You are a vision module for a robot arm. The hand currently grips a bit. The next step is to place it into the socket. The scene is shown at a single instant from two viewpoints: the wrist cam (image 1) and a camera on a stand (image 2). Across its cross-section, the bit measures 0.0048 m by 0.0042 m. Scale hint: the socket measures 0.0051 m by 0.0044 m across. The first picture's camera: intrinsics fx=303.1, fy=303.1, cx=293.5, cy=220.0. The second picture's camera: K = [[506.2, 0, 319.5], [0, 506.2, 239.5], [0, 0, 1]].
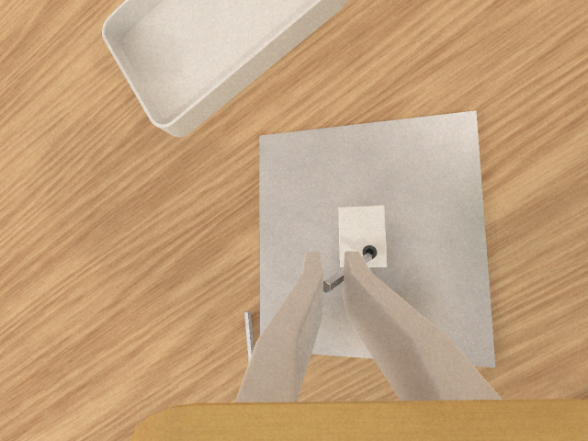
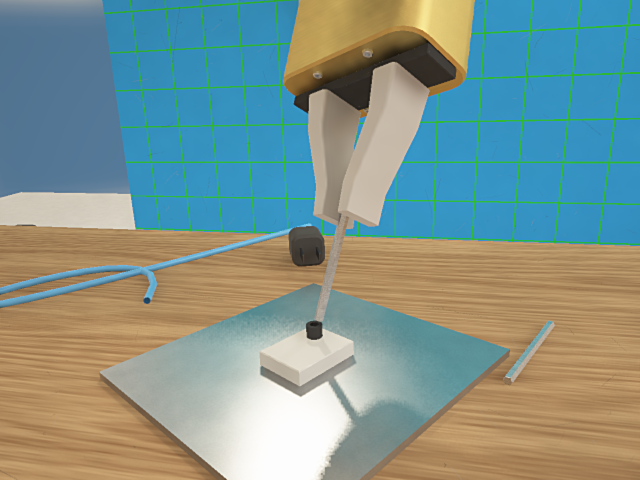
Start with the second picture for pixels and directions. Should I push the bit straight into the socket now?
Not yet. Tilt the bit's tail end 14 deg to the left and 3 deg further from the camera, pivoting on its tip. Move the bit 2.4 mm to the left and 1.3 mm nearer to the camera. Then push it straight in.
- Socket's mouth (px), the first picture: (369, 252)
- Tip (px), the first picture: (368, 256)
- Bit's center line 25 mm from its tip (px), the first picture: (357, 264)
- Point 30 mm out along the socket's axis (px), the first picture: (368, 253)
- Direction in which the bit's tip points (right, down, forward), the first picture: [0.45, -0.06, 0.89]
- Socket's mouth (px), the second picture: (314, 324)
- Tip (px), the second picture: (318, 319)
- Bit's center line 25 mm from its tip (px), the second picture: (329, 277)
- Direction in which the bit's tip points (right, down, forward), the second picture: [-0.22, 0.92, 0.34]
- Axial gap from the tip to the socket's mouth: 1.9 mm
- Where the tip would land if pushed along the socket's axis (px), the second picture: (318, 323)
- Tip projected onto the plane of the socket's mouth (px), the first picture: (368, 256)
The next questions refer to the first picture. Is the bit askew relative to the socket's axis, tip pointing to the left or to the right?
Right
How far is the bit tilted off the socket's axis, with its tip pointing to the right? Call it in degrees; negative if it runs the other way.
12
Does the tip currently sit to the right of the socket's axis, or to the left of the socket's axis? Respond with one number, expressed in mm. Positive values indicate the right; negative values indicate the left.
-0.7
